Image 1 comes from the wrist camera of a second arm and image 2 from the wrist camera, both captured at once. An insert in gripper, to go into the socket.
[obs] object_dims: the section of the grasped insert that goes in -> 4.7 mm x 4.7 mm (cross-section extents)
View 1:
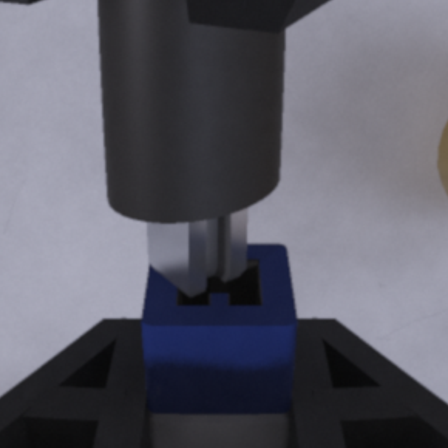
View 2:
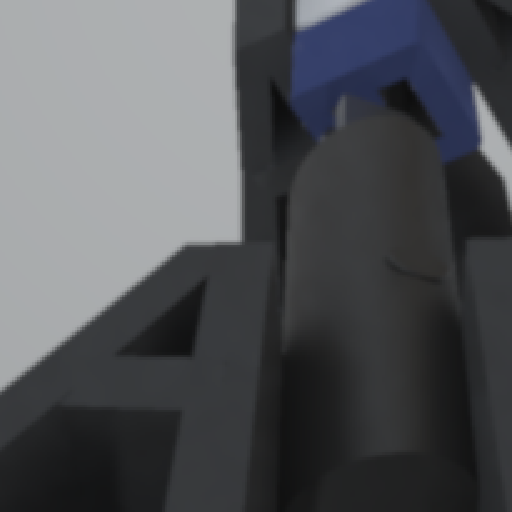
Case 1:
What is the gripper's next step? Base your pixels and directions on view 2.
Twist the insert 38 deg clockwise, as seen from its tail end. Move the insert 1.7 mm right. Then push it straight in.
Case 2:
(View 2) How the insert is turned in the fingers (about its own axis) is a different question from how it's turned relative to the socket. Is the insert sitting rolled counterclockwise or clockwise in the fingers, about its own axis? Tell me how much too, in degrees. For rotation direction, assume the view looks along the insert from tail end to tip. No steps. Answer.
25 deg clockwise
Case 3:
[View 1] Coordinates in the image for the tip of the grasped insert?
(196, 273)
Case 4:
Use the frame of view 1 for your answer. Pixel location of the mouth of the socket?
(219, 281)
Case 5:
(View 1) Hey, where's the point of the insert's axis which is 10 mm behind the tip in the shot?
(195, 137)
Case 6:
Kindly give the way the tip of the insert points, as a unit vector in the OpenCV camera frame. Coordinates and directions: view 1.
[-0.01, 0.94, 0.35]
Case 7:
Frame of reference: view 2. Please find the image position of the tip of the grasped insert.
(362, 126)
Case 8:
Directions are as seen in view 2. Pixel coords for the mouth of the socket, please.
(388, 123)
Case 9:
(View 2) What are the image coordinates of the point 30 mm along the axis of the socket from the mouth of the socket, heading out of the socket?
(411, 500)
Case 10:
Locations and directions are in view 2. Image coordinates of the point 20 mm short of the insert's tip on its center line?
(370, 349)
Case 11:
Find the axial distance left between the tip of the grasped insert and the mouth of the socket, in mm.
0.2
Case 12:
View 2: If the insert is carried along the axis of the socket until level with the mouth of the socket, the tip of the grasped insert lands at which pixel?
(362, 124)
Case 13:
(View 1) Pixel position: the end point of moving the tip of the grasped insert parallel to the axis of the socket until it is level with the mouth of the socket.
(196, 275)
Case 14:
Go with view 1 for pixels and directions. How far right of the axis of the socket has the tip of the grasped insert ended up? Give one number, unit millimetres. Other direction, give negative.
-1.5
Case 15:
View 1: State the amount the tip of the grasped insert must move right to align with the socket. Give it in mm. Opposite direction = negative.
1.5
